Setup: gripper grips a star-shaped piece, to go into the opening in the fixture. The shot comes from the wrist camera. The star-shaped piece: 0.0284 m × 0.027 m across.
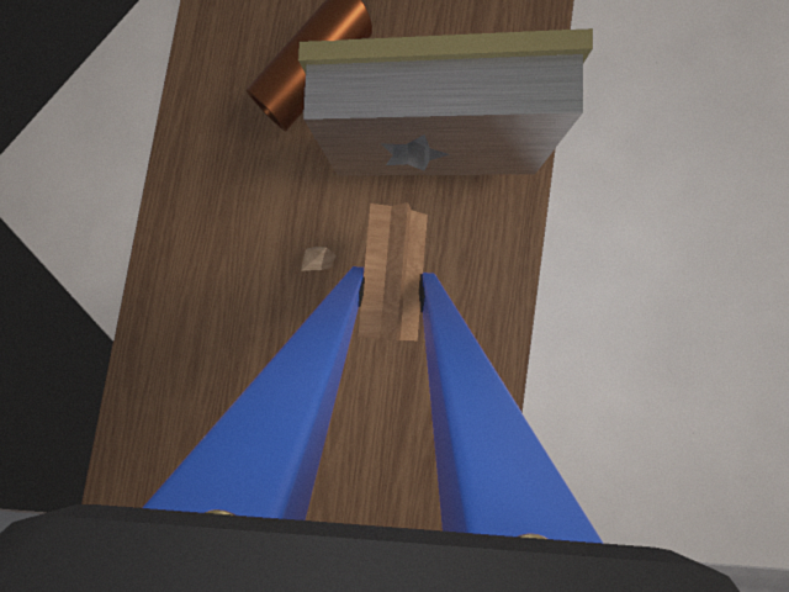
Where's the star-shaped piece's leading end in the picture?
(396, 212)
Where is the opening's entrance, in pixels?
(413, 154)
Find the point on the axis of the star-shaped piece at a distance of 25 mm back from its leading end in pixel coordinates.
(392, 263)
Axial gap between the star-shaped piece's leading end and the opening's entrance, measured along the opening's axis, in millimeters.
30 mm
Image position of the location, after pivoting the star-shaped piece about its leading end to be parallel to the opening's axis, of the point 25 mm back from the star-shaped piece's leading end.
(394, 263)
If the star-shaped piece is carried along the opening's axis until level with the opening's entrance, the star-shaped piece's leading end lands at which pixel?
(398, 151)
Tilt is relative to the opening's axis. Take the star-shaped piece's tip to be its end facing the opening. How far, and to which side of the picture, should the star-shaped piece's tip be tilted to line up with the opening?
3° to the left
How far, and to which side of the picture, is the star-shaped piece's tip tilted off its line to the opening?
3° to the right
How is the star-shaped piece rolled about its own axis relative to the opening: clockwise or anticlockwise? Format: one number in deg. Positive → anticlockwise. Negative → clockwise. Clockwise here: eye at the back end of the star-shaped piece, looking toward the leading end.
-6
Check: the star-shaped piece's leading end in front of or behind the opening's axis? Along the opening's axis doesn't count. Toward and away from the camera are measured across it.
in front
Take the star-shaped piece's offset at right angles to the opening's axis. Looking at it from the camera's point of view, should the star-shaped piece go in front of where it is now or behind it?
behind
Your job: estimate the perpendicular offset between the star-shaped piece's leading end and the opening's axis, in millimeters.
8 mm
